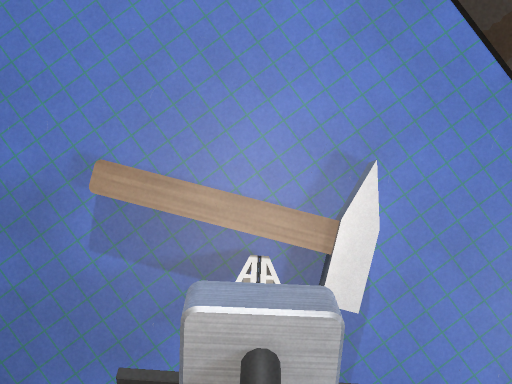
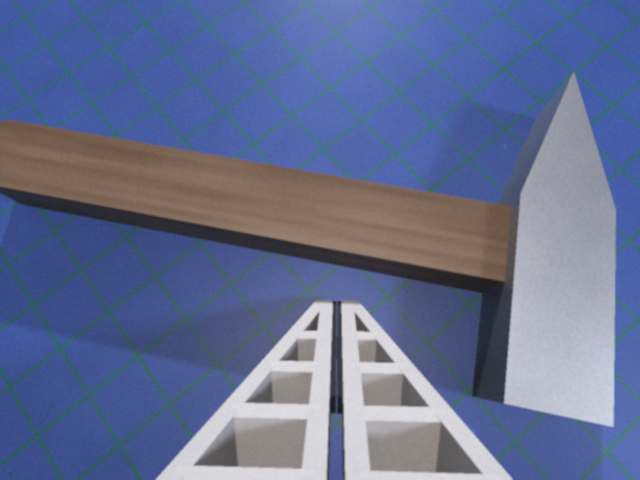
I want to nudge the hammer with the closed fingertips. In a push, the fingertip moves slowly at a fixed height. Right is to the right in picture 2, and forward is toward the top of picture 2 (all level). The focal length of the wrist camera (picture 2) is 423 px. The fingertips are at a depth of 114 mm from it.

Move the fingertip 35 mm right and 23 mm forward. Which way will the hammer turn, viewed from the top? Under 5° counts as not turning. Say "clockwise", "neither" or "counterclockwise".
clockwise
